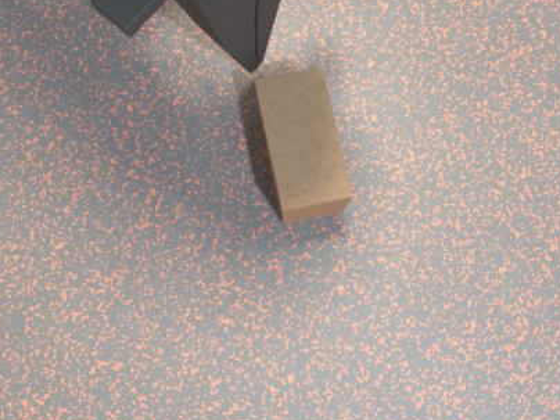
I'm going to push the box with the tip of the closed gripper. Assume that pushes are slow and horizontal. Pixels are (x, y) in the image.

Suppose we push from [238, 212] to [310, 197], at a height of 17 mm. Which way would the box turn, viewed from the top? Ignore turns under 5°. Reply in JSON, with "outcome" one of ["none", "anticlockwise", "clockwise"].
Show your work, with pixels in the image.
In the image, it goes mostly right.
The center of mass is at [301, 151].
The push's line passes below the center of mass.
Pushing right, below the center of mass, turns it counterclockwise.
Answer: {"outcome": "anticlockwise"}
